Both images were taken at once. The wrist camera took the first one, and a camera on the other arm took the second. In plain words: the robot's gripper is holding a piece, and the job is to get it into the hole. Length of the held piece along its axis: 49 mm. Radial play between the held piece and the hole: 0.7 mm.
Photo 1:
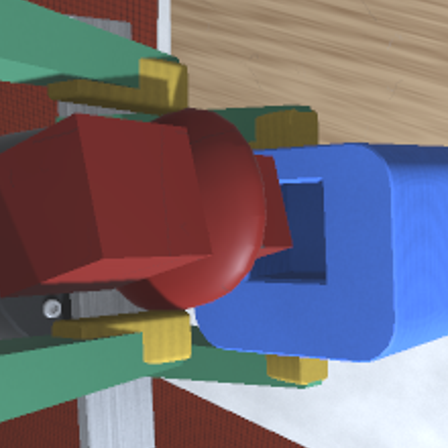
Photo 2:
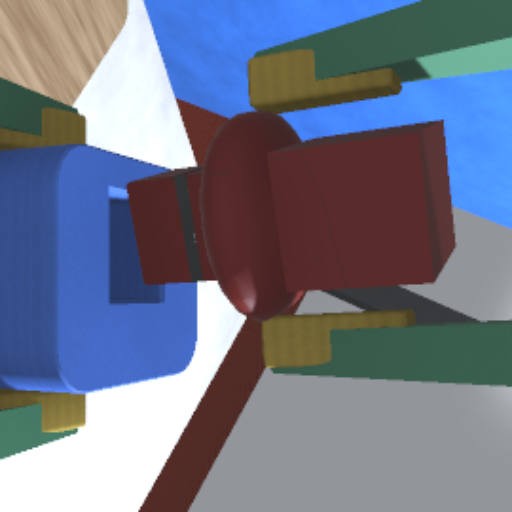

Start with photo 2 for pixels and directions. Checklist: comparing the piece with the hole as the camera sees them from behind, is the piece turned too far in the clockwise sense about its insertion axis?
No

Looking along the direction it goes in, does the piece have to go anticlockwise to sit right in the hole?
No

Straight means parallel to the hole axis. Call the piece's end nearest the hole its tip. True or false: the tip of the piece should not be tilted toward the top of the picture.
False

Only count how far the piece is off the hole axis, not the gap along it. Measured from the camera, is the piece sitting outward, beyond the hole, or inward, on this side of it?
Inward

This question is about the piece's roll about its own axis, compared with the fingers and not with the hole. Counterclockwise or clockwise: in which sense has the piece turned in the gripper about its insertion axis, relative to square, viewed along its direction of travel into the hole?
Counterclockwise

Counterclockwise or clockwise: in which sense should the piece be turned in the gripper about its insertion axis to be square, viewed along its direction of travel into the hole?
Clockwise

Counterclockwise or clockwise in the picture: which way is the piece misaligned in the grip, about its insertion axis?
counterclockwise

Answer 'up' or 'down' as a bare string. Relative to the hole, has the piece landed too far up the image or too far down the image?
up

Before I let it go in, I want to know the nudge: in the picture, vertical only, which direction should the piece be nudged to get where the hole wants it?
Down
